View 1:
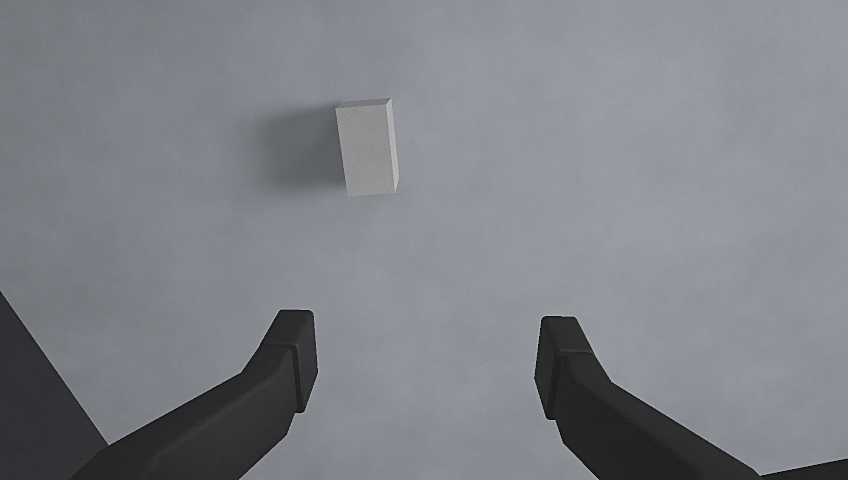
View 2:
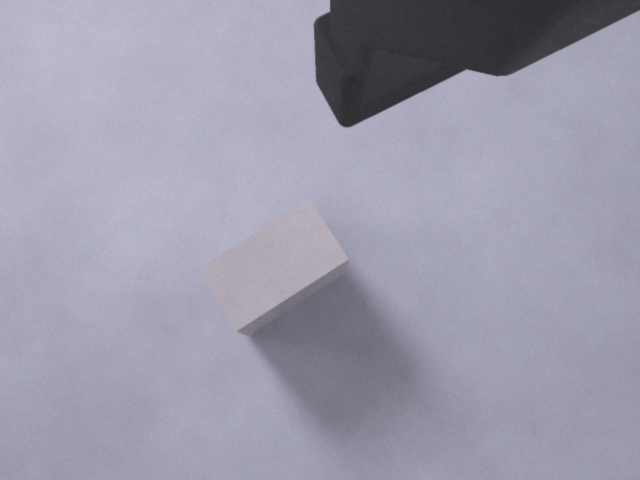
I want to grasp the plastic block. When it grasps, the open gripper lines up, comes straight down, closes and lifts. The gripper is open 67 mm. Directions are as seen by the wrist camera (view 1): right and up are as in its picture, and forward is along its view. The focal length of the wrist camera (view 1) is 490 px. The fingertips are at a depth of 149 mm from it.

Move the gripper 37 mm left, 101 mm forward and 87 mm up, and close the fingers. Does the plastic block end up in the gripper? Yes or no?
No
